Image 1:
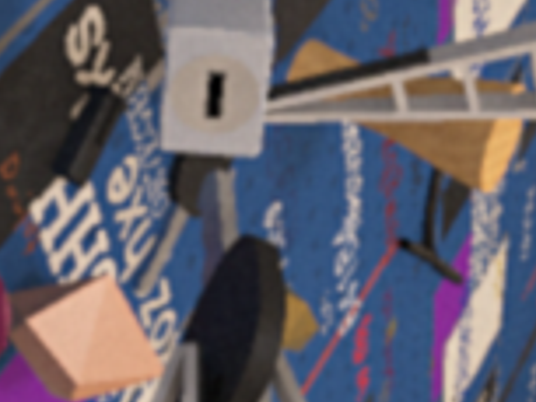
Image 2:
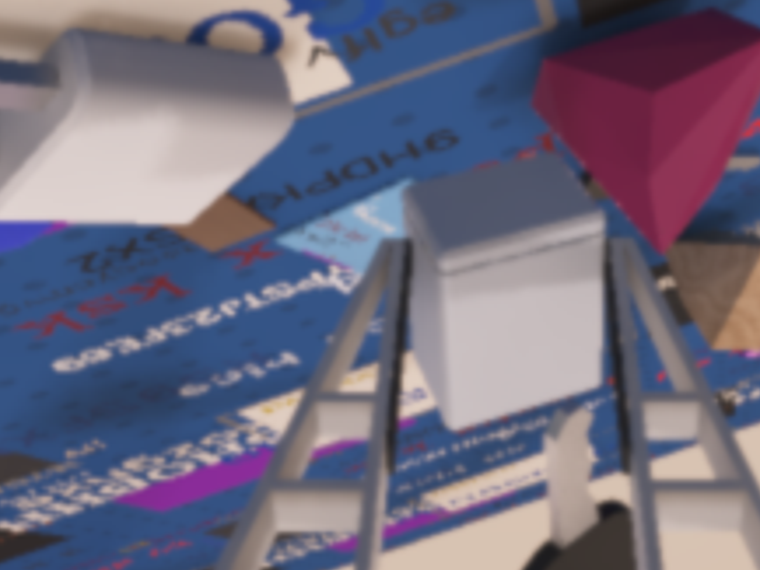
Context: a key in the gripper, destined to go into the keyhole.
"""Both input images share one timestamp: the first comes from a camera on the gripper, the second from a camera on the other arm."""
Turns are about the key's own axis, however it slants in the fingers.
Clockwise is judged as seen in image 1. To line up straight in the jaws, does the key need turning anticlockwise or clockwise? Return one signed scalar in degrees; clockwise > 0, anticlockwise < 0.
-25.1
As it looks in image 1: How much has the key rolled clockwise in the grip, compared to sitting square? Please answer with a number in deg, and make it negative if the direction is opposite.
25.1
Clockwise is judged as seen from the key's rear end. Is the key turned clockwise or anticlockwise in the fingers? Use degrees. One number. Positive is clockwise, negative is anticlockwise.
25.1
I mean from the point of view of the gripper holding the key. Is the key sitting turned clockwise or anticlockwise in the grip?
Clockwise
